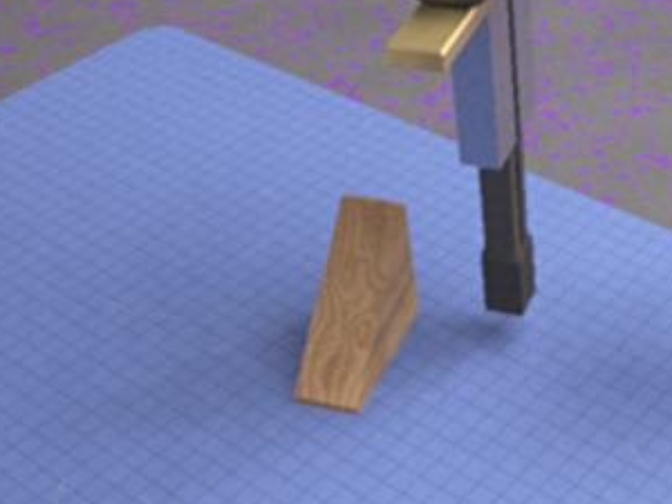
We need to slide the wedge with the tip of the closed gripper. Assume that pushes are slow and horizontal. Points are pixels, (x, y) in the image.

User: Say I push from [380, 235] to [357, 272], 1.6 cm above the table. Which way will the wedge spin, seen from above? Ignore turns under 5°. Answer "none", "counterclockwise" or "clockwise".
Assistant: counterclockwise
